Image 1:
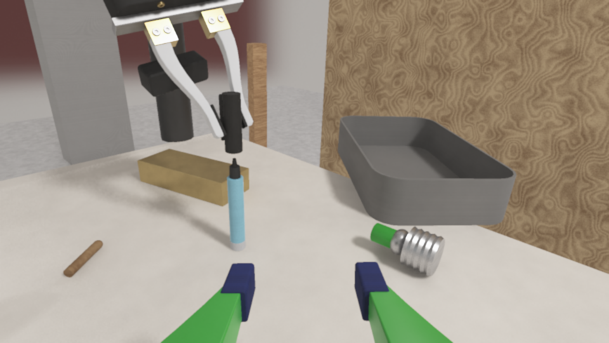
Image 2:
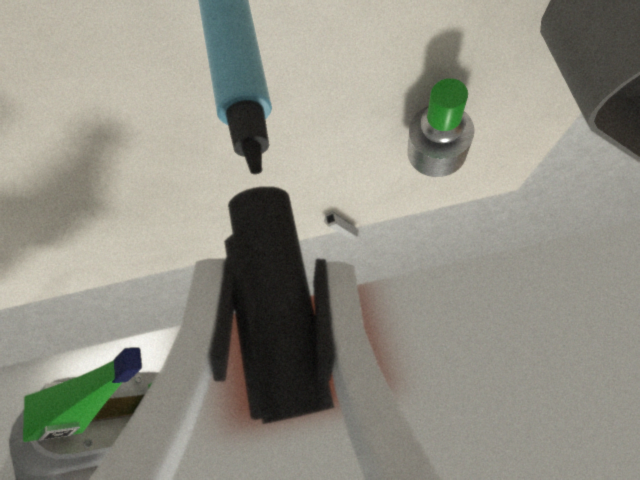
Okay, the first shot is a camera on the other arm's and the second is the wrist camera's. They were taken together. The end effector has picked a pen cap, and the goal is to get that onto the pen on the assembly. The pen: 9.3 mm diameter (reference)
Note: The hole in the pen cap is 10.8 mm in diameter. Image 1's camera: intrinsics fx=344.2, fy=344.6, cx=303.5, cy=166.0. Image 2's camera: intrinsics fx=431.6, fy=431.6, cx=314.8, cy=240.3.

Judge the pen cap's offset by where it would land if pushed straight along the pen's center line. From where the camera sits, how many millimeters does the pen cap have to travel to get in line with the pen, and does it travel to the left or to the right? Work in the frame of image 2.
0.6 mm, to the right
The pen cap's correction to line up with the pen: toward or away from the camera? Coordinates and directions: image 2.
Toward
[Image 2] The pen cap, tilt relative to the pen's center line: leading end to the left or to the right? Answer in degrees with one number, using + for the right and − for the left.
0
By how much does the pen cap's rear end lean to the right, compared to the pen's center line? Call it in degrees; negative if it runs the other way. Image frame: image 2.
0
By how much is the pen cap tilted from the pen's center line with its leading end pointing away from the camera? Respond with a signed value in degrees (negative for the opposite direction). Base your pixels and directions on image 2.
0
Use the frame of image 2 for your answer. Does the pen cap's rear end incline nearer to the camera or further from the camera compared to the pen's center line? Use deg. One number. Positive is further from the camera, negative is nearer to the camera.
0
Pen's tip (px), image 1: (234, 158)
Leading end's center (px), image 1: (234, 151)
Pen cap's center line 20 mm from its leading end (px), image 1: (232, 126)
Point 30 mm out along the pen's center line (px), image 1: (232, 122)
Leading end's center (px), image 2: (259, 200)
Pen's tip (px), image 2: (256, 171)
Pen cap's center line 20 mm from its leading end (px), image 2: (274, 285)
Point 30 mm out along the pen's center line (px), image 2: (280, 297)
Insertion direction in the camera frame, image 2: [-0.21, -0.92, 0.34]
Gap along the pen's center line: 6.9 mm
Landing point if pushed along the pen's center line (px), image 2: (253, 174)
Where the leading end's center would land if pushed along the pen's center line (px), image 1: (234, 159)
